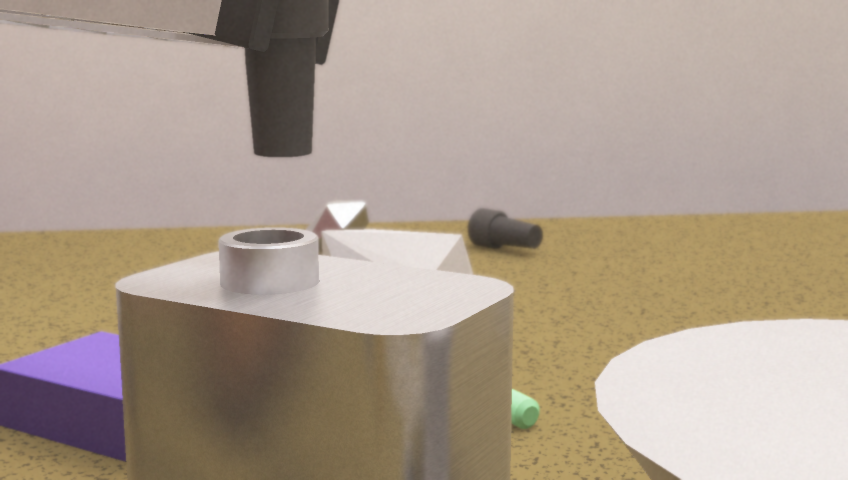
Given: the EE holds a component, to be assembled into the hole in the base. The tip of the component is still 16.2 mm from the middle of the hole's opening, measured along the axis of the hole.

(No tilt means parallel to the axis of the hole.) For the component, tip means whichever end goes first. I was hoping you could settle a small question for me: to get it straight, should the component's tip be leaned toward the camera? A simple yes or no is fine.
Yes
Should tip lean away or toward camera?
toward
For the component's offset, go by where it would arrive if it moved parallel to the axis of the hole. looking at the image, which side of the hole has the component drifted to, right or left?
right
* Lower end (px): (283, 152)
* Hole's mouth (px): (268, 236)
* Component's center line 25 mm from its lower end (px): (279, 16)
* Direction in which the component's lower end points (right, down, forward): [0.00, 0.97, 0.24]
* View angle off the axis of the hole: 78.5°
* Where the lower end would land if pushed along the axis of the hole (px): (285, 237)
